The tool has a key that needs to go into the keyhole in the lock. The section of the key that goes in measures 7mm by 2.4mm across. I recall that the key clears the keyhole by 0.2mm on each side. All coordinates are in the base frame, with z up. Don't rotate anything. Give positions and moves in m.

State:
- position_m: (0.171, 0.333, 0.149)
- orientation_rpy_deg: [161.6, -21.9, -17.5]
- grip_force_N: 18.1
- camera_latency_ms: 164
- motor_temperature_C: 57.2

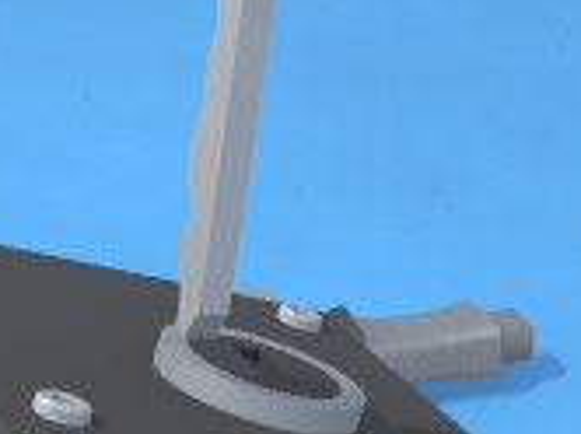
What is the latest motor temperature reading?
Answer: 57.2 C
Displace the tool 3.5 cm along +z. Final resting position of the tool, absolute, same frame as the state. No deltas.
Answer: (0.171, 0.333, 0.184)
